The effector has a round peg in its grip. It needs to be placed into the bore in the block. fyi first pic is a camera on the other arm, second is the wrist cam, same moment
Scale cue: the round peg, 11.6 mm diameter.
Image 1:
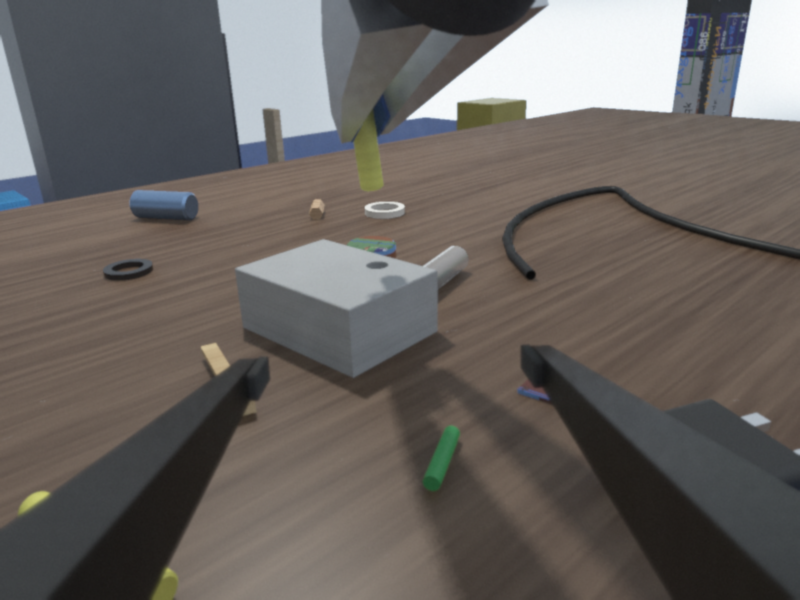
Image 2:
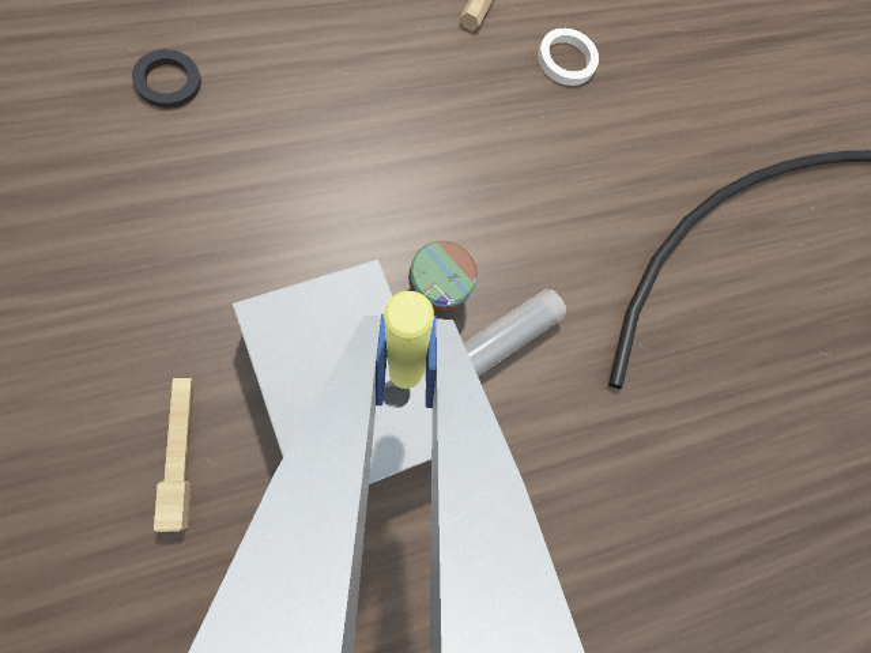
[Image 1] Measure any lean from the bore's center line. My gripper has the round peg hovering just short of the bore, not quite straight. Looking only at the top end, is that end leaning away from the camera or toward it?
Toward the camera.
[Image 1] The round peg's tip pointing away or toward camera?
away
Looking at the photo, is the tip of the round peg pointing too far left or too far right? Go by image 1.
It's pointing too far right.
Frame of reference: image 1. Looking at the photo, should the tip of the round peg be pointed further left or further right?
It should be pointed further left.
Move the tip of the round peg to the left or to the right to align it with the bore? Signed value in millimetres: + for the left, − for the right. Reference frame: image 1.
-0.7
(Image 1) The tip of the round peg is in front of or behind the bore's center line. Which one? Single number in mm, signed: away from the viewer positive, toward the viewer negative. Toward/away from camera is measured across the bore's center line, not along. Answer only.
0.0
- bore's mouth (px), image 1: (377, 265)
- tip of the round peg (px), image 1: (372, 188)
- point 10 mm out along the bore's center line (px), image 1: (376, 247)
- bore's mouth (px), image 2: (395, 393)
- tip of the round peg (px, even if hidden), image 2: (405, 372)
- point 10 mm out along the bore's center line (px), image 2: (398, 389)
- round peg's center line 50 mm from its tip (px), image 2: (408, 331)
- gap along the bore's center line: 40.8 mm
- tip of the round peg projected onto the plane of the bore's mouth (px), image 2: (394, 392)
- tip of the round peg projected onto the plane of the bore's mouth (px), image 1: (375, 265)
